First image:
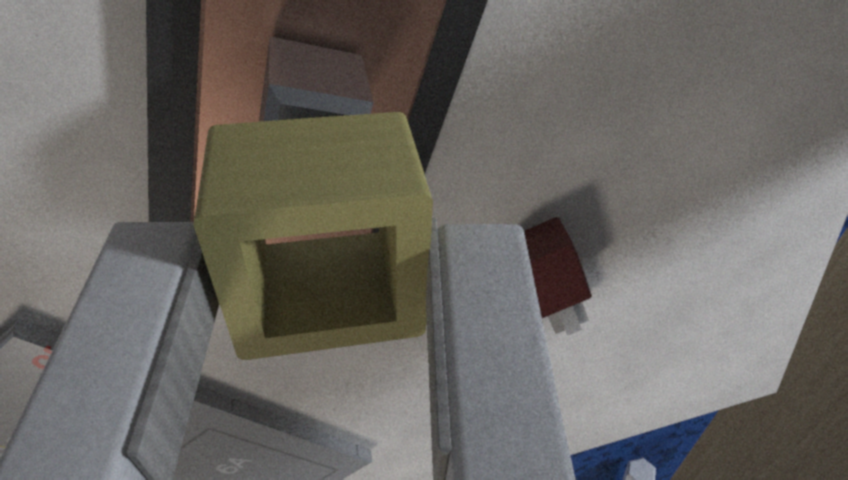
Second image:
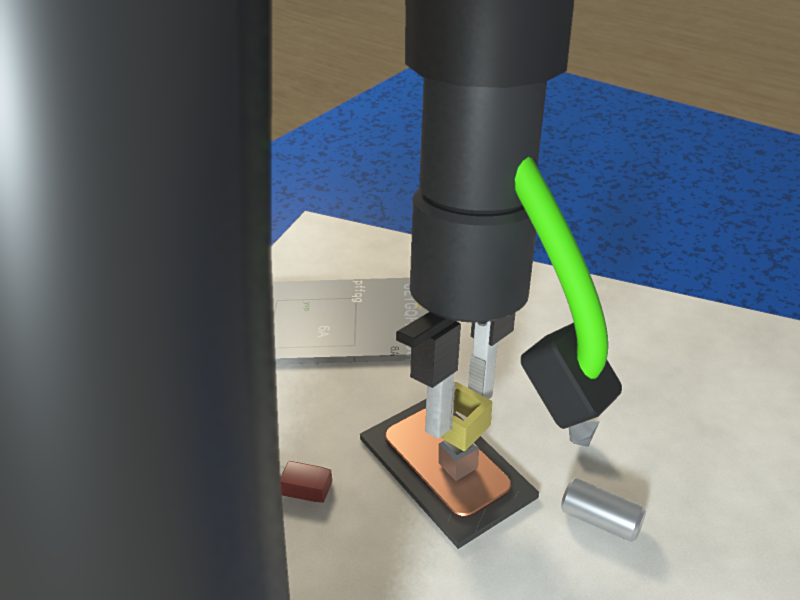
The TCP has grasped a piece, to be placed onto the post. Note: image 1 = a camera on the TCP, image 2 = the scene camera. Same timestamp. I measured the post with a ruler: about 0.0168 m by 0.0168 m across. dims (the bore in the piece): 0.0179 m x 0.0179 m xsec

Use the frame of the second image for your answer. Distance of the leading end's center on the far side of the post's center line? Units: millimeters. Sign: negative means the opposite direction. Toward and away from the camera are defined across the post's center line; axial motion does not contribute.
0
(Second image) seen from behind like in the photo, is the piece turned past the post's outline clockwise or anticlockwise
anticlockwise
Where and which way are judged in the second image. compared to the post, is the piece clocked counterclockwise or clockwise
counterclockwise
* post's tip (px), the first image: (314, 144)
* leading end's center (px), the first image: (318, 194)
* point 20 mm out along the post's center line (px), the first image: (321, 222)
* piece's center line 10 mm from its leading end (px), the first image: (322, 239)
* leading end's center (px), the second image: (459, 427)
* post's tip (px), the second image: (458, 443)
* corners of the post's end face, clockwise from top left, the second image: (443, 441), (460, 432), (474, 445), (457, 455)
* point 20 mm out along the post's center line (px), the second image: (459, 419)
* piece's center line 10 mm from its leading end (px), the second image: (459, 415)
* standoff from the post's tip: 14 mm
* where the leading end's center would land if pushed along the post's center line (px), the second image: (459, 443)
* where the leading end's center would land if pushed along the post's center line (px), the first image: (313, 143)
